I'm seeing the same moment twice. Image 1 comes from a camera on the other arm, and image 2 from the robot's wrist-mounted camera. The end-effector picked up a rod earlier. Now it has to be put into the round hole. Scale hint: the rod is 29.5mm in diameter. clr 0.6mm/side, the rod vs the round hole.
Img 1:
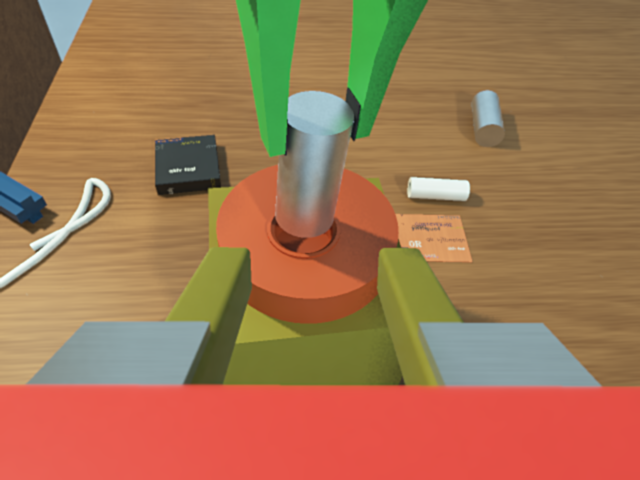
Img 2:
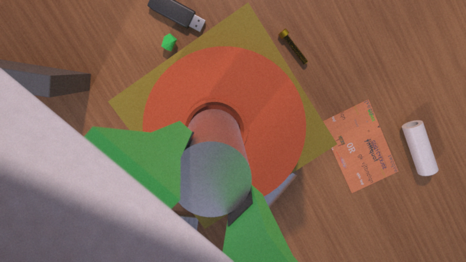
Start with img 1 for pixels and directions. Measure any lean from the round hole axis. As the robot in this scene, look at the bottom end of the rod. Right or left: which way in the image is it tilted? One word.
left

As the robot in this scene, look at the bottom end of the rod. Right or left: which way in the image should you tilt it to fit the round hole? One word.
right
